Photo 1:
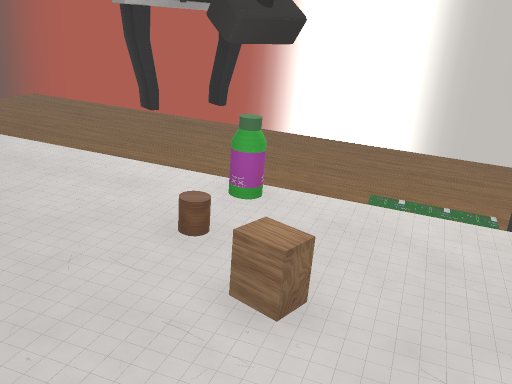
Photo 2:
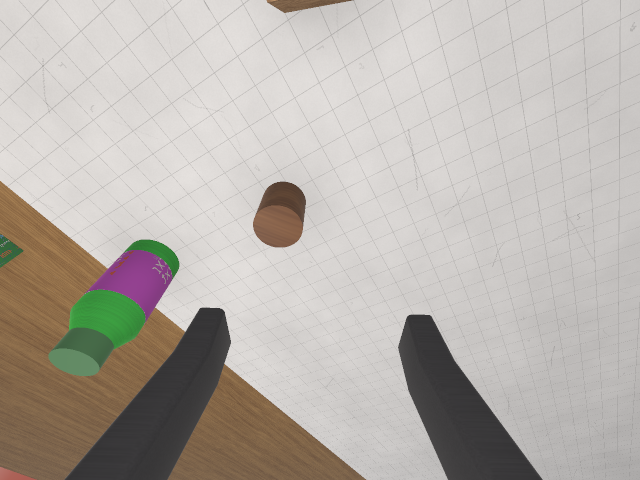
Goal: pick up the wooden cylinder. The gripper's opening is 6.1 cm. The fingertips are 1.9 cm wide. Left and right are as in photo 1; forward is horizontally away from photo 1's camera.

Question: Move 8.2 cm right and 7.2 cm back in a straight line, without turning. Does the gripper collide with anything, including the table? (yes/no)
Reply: no
